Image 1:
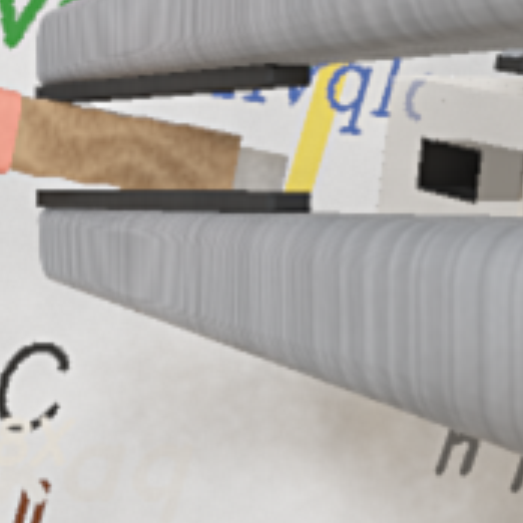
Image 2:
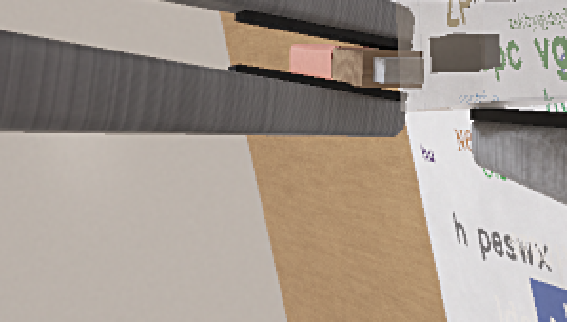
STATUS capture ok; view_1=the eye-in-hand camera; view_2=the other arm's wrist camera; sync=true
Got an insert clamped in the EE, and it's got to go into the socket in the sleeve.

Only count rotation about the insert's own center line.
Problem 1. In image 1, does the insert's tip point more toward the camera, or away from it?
Away

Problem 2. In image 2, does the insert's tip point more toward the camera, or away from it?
Toward

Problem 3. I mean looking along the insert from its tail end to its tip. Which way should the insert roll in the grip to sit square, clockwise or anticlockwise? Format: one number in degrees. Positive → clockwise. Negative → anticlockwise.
-7
